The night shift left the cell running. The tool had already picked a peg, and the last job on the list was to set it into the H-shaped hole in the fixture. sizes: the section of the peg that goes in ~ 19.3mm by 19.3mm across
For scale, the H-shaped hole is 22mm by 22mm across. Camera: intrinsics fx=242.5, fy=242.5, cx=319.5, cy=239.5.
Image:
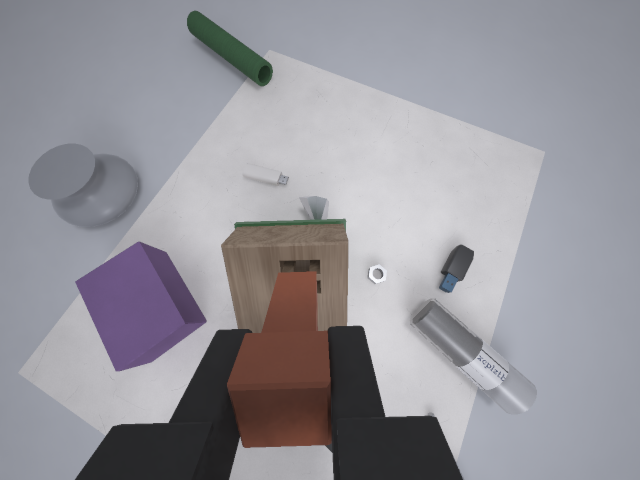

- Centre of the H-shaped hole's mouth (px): [300, 278]
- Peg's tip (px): [298, 288]
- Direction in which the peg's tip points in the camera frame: [-0.01, -0.39, 0.92]
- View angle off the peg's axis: 34°
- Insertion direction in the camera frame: [-0.01, -0.39, 0.92]
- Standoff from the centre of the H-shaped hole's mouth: 10 mm
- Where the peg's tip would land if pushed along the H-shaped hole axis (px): [299, 277]
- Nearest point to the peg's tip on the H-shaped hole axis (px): [299, 288]
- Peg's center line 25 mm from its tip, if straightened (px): [294, 321]
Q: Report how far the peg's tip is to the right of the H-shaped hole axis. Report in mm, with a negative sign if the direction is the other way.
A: -1
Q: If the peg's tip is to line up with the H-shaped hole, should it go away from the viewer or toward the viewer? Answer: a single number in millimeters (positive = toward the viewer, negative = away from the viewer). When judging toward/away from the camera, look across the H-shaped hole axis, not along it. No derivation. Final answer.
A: 0
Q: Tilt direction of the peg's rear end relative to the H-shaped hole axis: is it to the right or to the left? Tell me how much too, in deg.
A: 0°
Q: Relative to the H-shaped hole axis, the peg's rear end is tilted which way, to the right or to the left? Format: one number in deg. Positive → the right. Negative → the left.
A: 0
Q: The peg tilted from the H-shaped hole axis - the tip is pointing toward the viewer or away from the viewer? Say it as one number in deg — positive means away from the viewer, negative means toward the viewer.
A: 0
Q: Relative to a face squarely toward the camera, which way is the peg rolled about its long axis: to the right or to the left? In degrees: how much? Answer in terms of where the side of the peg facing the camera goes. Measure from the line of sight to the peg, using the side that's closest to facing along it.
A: 9° left
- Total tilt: 0°
